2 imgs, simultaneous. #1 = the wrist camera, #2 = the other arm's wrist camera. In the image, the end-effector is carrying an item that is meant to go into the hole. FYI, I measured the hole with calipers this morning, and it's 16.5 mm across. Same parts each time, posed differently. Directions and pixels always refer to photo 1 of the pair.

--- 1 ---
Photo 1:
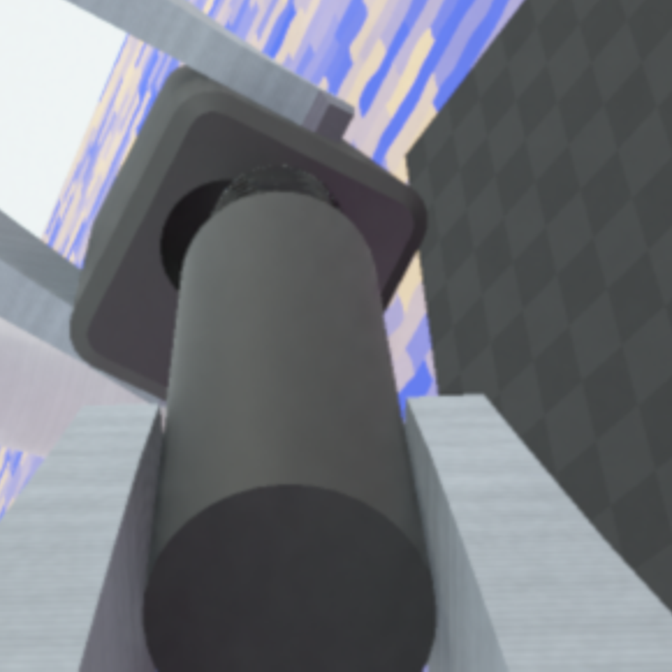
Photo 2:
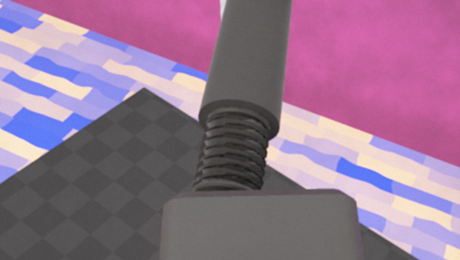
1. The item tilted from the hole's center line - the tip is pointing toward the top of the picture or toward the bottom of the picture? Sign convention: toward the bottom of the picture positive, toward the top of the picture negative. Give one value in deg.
-7
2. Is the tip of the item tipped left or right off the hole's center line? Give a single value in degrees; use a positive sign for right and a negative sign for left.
+5
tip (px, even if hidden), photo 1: (277, 227)
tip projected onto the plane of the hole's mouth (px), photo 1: (273, 220)
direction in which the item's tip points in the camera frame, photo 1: [0.01, -0.21, 0.98]
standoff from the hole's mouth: 0.47 cm

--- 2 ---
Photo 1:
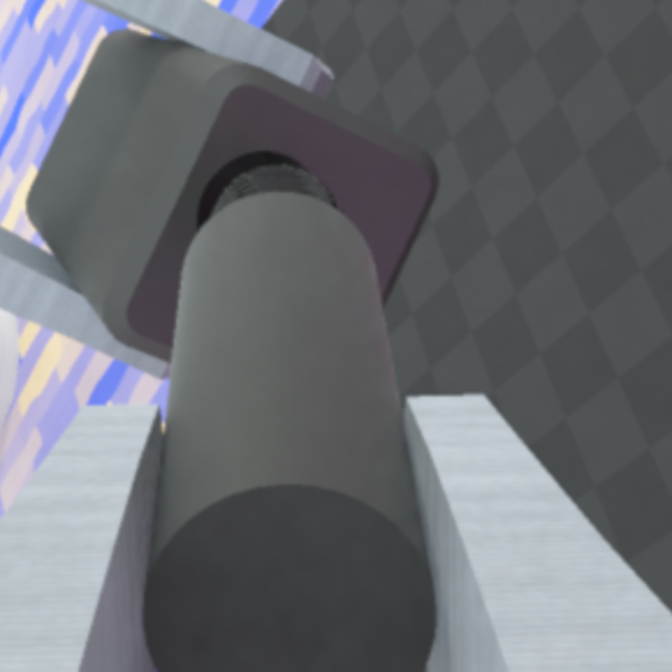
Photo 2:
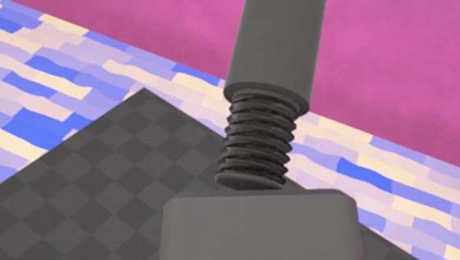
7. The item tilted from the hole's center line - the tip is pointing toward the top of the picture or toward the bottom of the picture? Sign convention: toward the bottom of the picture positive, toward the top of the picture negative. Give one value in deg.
-4
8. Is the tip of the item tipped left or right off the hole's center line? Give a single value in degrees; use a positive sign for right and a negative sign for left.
+19
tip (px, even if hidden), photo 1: (277, 227)
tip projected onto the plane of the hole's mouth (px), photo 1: (260, 217)
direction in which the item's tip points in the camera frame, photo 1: [0.01, -0.21, 0.98]
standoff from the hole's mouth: 0.59 cm

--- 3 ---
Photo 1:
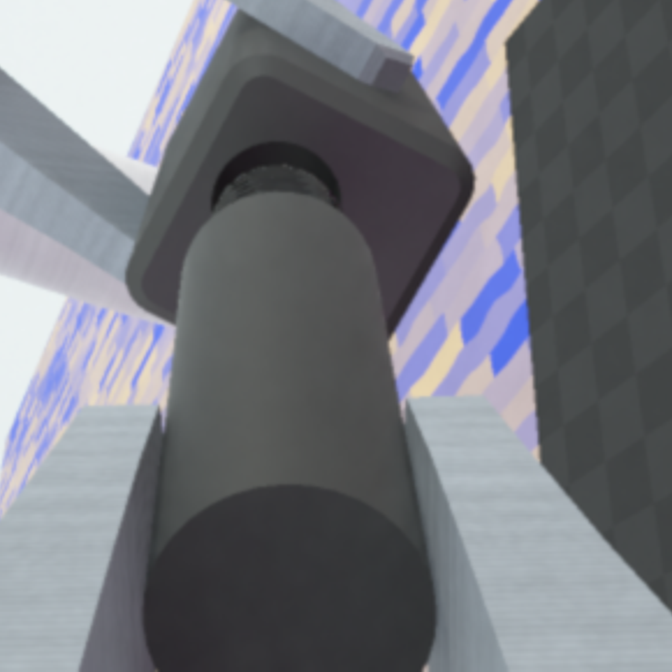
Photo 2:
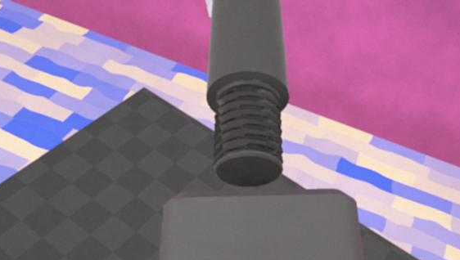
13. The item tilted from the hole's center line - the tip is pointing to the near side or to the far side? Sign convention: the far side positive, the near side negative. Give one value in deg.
0
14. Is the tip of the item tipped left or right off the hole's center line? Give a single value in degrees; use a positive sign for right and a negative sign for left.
0
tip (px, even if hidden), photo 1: (277, 227)
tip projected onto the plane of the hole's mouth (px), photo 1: (276, 205)
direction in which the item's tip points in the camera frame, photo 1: [0.01, -0.21, 0.98]
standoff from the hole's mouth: 0.96 cm

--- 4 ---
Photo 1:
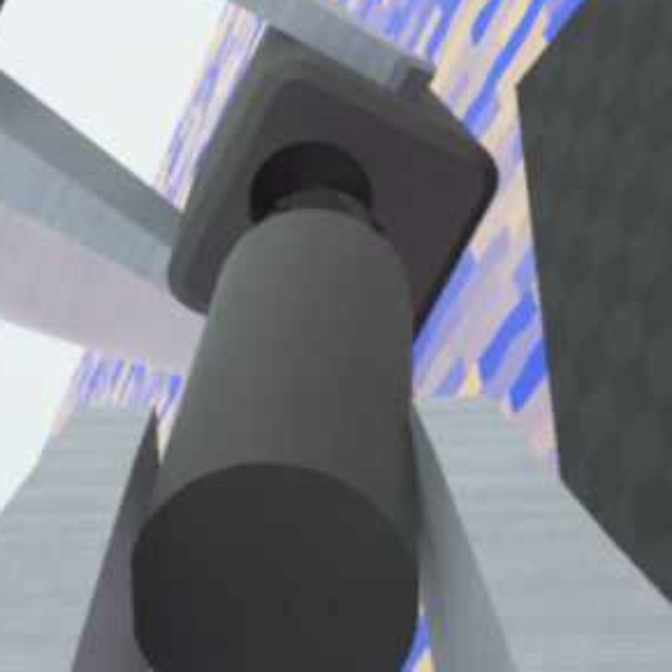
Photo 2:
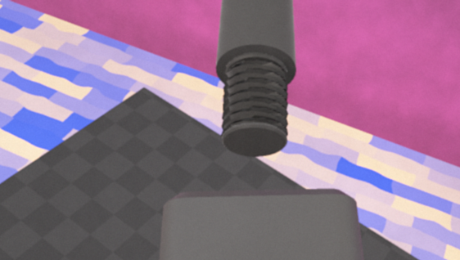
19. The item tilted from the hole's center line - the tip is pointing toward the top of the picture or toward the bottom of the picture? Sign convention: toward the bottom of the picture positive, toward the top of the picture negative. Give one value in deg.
0
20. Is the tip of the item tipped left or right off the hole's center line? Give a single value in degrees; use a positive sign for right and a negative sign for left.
+4
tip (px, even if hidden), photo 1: (320, 252)
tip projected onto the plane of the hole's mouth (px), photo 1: (315, 215)
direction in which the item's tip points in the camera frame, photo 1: [0.09, -0.16, 0.98]
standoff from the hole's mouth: 1.81 cm

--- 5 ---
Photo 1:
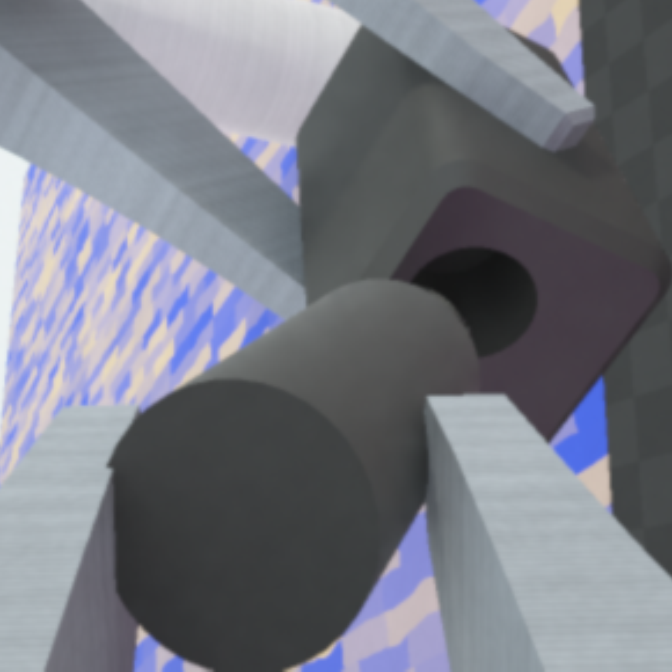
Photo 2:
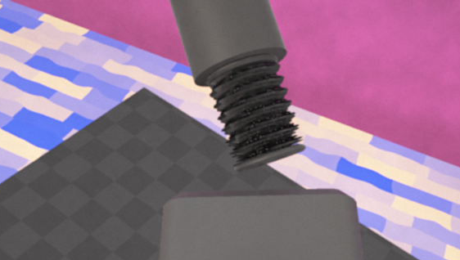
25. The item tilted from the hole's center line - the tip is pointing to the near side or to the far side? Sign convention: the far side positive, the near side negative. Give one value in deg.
+30
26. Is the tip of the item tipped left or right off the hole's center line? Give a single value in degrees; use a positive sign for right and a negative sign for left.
+7
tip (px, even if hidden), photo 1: (407, 350)
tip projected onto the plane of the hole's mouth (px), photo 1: (399, 311)
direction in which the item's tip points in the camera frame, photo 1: [0.25, 0.04, 0.97]
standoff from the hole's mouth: 0.83 cm

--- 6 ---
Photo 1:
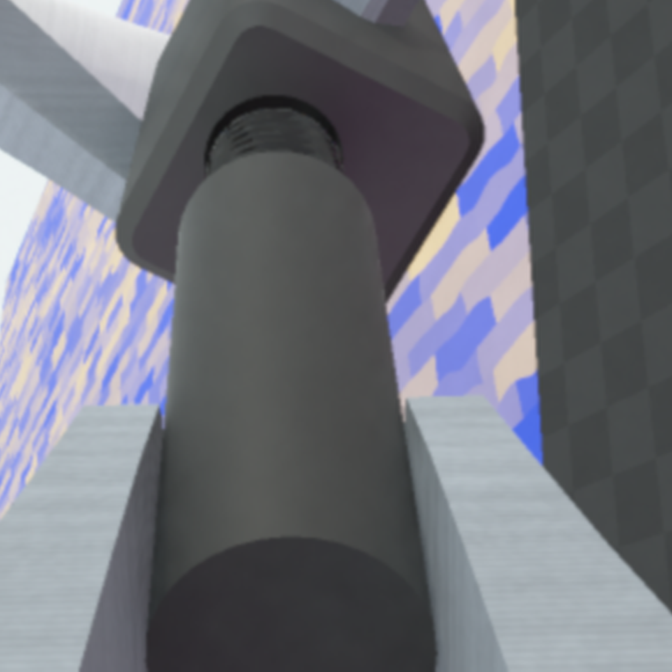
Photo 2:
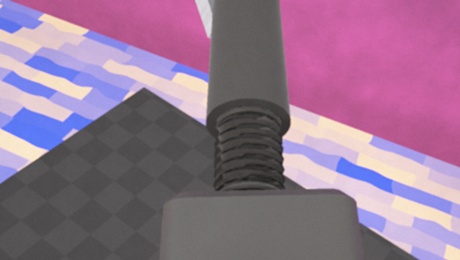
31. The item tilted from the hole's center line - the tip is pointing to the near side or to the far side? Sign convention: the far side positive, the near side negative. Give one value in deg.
0
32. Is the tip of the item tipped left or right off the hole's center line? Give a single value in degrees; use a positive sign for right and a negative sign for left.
0
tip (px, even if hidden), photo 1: (274, 169)
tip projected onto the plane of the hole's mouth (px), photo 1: (274, 162)
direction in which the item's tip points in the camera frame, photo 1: [0.01, -0.33, 0.94]
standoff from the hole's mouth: 0.23 cm
